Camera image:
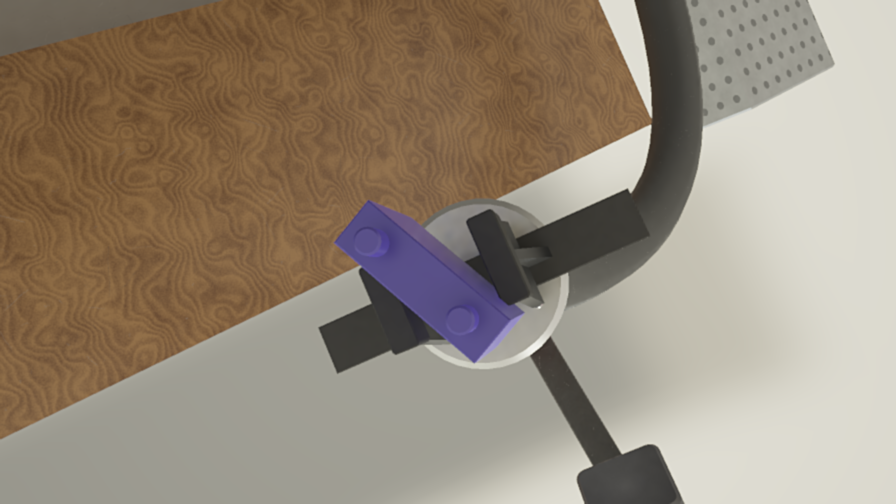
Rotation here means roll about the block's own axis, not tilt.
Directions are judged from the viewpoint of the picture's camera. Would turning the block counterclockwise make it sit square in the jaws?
No
